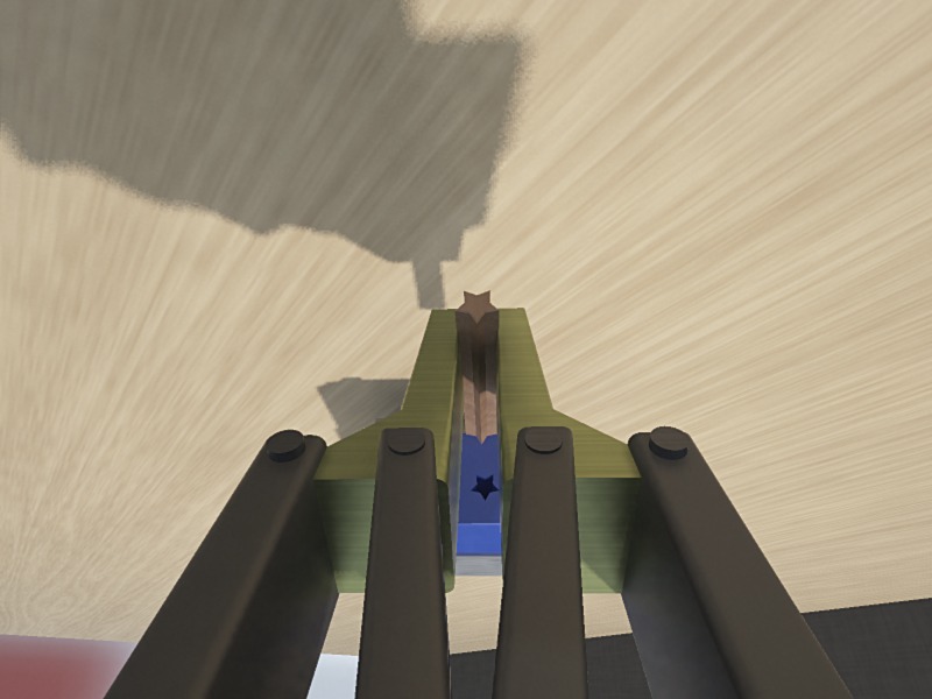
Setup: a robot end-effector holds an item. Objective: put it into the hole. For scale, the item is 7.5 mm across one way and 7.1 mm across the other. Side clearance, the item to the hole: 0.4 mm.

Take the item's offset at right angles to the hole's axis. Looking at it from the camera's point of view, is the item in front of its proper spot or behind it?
front
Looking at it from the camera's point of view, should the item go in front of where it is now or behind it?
behind
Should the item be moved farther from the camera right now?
Yes
